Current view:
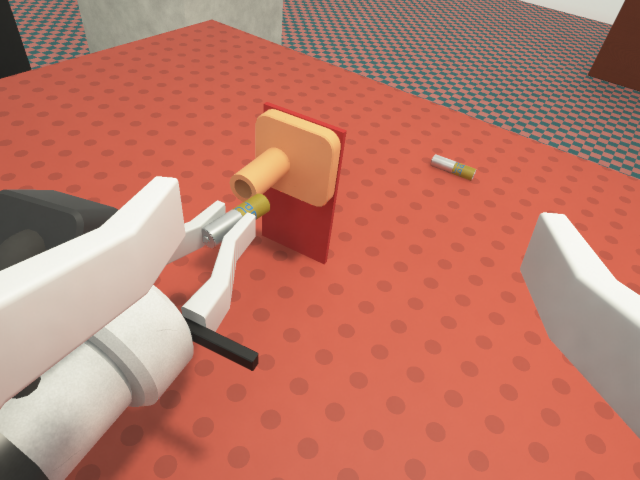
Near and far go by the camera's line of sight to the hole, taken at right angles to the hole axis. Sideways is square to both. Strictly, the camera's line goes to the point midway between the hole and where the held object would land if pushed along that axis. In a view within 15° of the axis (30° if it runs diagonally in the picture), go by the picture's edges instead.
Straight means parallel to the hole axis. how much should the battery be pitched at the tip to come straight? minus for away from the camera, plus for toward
-5°
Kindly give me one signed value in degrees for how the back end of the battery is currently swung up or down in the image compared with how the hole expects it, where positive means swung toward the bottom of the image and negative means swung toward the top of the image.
-7°
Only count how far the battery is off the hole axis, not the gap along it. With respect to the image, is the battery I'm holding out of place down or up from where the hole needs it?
down
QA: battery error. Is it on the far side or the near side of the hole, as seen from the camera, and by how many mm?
Near side, 9.5 mm
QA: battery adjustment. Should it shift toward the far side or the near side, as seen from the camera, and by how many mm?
Far side, 9.5 mm
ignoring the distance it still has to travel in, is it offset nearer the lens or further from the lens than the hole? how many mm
nearer the lens, 9.5 mm
